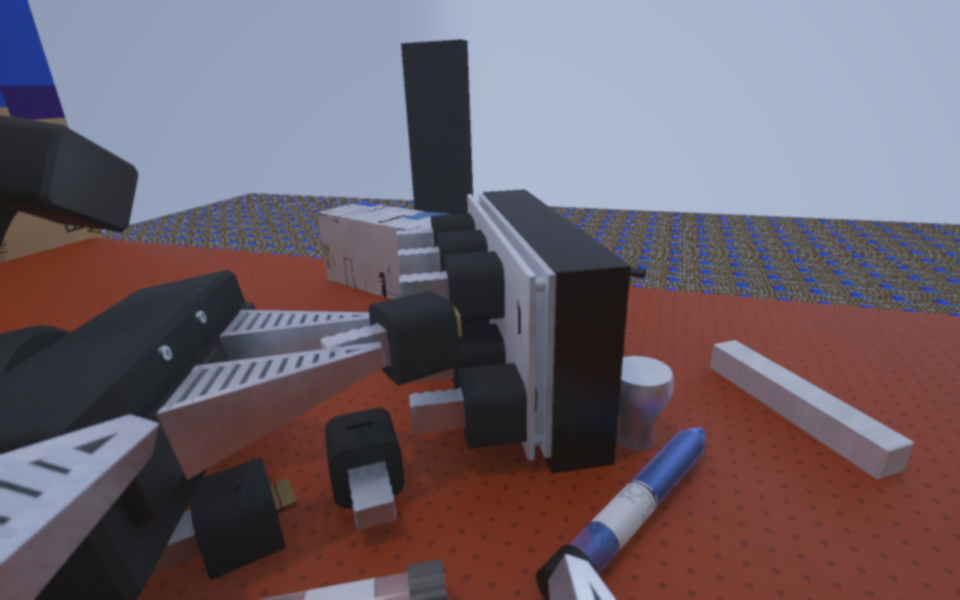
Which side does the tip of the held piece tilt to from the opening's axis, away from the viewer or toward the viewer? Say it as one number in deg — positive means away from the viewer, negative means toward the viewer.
19.9
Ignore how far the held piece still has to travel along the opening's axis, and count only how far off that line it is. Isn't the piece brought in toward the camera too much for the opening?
No
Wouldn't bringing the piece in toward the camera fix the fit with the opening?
Yes
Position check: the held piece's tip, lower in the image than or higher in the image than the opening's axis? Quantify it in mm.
higher, 0.9 mm
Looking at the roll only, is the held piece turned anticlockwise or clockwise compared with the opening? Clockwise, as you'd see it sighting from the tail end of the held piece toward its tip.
anticlockwise
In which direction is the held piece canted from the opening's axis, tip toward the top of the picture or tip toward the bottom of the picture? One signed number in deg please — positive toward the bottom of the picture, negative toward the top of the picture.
-9.2
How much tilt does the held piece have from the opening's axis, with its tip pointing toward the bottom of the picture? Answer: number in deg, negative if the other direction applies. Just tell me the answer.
-9.2
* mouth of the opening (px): [519, 319]
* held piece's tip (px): [458, 323]
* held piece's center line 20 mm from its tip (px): [412, 336]
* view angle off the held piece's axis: 65.1°
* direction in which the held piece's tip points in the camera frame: [0.85, -0.22, 0.47]
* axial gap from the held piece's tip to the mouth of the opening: 23.9 mm
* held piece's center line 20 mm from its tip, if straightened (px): [408, 328]
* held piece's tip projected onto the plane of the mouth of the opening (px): [516, 317]
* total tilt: 21.8°
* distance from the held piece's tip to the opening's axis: 5.2 mm
